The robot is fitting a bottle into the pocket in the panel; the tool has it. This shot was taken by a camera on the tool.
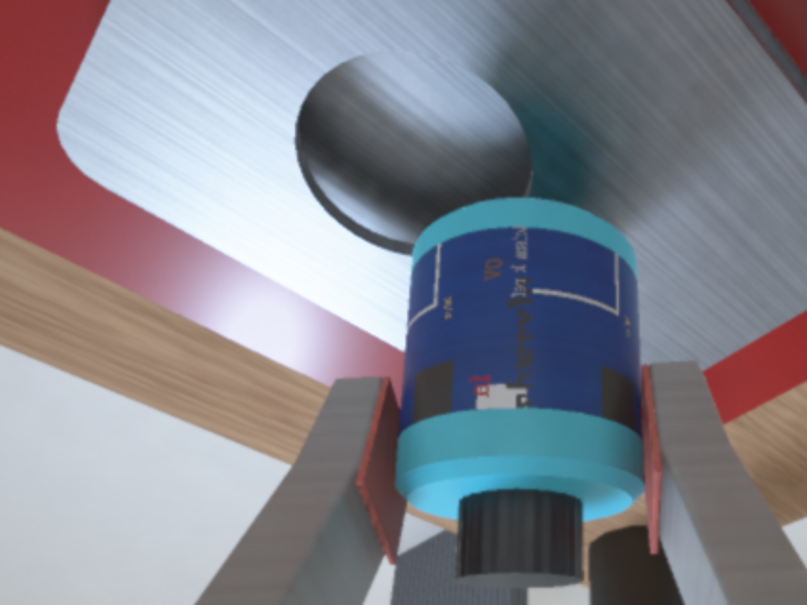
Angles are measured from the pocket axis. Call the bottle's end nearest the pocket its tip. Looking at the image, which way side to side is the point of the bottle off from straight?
Left
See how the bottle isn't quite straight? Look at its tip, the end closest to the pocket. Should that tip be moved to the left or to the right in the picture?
Right
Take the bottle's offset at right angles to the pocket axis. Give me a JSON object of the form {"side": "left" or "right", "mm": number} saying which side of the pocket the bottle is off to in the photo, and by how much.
{"side": "right", "mm": 20.2}
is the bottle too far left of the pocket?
no
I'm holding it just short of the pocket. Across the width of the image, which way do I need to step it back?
To the left.
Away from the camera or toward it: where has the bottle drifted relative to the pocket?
Away from it
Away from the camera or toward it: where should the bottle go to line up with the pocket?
Toward it
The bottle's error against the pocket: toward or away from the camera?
Away
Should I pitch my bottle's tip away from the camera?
Yes.
